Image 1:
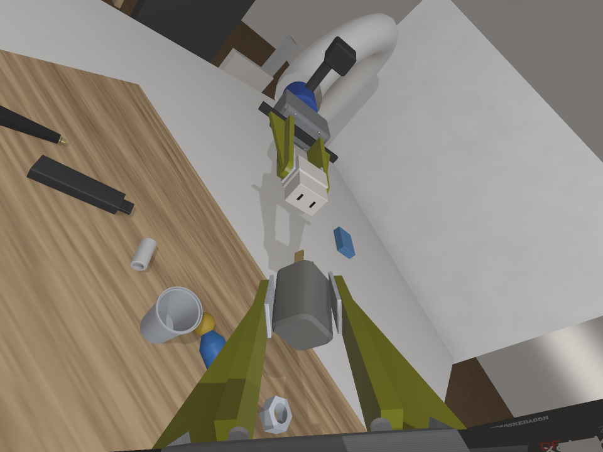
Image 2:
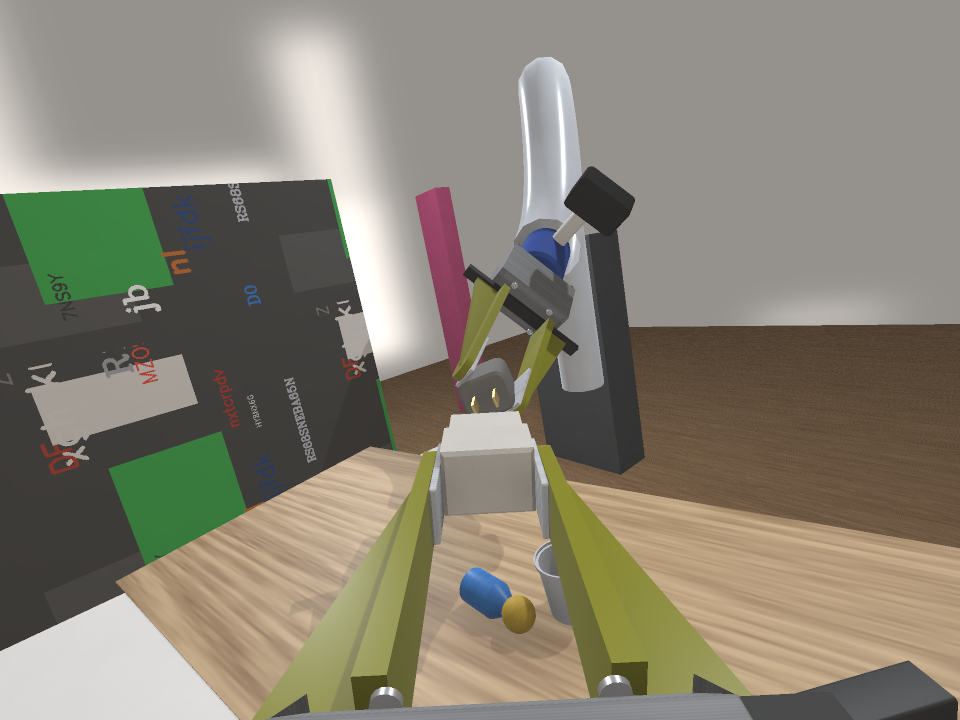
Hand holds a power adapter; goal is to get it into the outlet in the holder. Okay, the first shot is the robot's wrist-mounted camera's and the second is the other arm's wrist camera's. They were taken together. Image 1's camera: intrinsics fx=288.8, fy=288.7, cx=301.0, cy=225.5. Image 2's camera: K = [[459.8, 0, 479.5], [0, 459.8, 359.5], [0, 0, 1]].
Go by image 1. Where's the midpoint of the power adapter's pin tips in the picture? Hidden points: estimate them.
[304, 257]
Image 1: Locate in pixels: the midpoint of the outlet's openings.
[306, 201]
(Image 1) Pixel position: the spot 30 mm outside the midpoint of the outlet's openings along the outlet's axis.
[308, 225]
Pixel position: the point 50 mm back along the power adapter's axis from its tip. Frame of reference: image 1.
[302, 324]
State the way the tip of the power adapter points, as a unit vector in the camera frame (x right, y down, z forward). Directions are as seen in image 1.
[0.03, -0.64, 0.77]
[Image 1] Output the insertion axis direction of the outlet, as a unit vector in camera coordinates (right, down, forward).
[-0.03, -0.67, 0.74]
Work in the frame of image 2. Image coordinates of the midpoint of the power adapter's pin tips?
[484, 406]
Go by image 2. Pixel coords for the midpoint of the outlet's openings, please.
[486, 435]
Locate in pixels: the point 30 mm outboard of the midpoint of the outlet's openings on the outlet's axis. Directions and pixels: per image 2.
[484, 412]
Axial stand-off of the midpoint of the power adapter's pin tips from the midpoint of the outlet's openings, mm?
56.4 mm
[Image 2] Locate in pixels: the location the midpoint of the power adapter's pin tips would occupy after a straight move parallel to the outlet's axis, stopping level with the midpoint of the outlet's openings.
[487, 447]
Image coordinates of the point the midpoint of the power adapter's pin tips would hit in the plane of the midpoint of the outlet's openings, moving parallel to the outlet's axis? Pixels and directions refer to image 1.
[301, 205]
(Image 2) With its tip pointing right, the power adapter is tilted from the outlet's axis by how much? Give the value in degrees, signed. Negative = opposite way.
-4
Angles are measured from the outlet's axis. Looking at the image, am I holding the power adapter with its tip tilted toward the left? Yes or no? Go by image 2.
Yes
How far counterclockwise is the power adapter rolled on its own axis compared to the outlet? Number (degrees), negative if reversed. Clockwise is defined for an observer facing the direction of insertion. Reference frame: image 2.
-20
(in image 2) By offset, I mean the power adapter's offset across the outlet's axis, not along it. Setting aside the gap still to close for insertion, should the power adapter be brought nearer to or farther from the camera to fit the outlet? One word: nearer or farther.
nearer
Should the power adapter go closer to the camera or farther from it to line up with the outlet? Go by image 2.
Closer
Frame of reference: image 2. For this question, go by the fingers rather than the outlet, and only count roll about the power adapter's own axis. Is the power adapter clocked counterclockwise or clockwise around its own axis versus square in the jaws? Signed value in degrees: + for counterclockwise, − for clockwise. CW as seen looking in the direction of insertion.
30
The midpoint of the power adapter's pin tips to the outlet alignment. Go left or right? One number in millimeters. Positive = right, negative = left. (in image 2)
-0.1
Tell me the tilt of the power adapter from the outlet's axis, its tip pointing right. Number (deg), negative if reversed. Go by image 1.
3
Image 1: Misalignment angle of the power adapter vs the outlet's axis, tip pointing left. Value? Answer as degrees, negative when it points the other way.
-3
